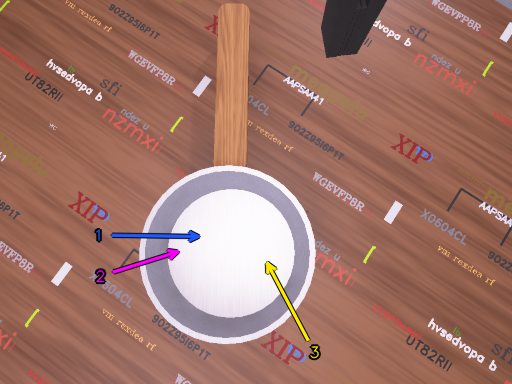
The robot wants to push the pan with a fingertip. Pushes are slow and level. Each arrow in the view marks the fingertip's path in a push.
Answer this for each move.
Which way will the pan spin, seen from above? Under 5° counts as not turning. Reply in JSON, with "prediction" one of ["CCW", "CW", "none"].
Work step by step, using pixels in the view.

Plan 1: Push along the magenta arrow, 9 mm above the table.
Center of mass: (230, 234)
Path: (114, 271) to (177, 252)
The line of the push goes through the center of mass.
That leaves almost no lever to turn it.
Answer: {"prediction": "none"}
